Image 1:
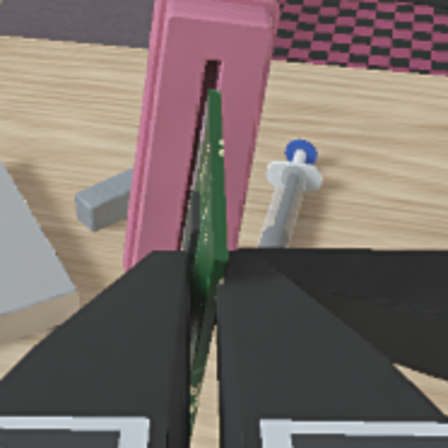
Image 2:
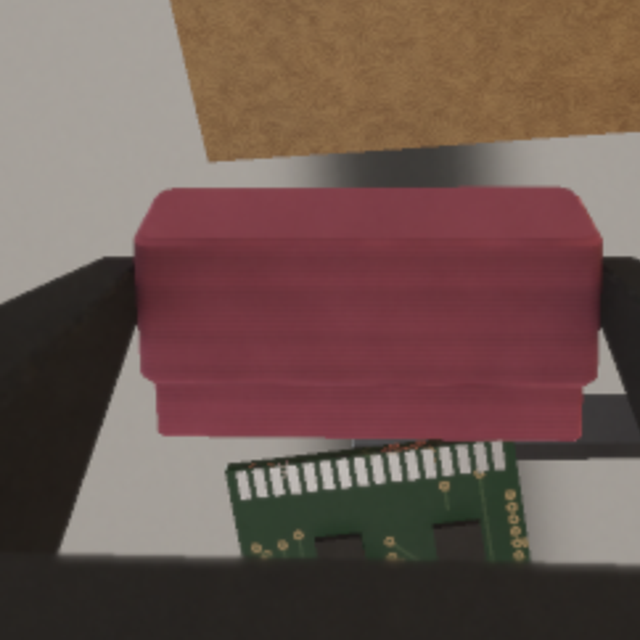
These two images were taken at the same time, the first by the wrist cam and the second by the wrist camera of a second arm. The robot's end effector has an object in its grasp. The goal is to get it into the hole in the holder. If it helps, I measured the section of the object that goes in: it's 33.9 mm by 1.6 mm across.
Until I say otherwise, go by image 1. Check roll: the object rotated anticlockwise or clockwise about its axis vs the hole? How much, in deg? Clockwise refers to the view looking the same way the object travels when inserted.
0.0 degrees
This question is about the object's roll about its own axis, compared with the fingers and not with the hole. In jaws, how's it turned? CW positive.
+8.6°
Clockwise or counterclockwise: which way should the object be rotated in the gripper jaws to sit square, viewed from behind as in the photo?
Counterclockwise
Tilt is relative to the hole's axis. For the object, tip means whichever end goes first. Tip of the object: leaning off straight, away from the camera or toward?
Toward
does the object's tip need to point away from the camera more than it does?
yes
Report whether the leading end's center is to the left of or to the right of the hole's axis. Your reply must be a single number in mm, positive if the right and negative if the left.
0.0
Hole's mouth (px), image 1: (196, 171)
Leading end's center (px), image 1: (196, 190)
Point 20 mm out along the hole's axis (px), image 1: (197, 249)
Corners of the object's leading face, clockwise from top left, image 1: (208, 88), (221, 89), (186, 281), (175, 279)
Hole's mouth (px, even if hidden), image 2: (366, 406)
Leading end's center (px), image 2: (367, 449)
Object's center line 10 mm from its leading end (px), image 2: (380, 525)
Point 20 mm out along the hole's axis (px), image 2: (368, 558)
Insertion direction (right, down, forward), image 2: [-0.03, -0.98, -0.22]
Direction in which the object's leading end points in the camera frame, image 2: [-0.17, -0.97, -0.18]
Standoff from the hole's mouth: 5.5 mm
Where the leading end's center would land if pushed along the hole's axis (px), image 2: (366, 406)
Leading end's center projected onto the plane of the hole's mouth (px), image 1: (196, 171)
